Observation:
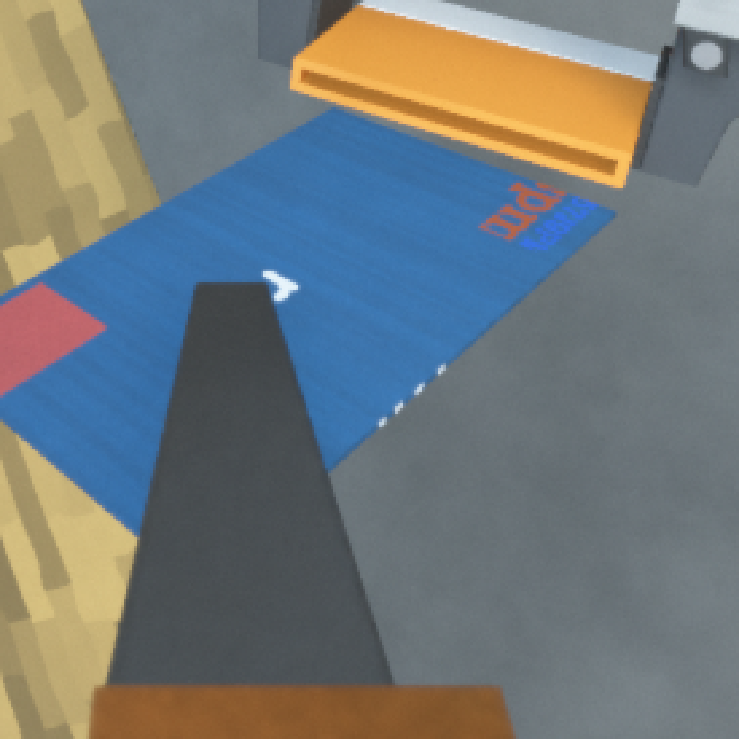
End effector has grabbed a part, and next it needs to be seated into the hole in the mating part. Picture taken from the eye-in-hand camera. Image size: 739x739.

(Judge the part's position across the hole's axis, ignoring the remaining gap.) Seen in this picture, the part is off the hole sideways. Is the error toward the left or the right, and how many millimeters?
Toward the right, 4.5 mm
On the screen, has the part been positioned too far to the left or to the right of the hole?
It has been positioned too far to the right.
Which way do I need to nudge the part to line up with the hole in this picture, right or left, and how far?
Left, 4.5 mm
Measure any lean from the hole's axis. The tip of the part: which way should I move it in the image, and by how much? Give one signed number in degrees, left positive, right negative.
19°
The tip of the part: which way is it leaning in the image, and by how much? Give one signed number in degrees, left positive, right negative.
-19°
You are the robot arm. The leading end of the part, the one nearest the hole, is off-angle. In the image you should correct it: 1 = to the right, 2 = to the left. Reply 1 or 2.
2
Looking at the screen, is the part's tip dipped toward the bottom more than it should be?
No
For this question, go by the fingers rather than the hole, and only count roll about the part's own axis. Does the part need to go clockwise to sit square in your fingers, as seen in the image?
No
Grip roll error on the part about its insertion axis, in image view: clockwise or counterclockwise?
clockwise
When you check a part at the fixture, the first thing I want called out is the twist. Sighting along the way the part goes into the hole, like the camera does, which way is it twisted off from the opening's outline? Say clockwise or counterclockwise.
counterclockwise
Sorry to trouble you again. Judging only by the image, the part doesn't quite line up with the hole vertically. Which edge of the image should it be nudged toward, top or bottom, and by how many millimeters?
Top, 1.9 mm
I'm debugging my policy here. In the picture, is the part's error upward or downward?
Downward
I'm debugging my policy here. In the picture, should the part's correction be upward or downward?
Upward
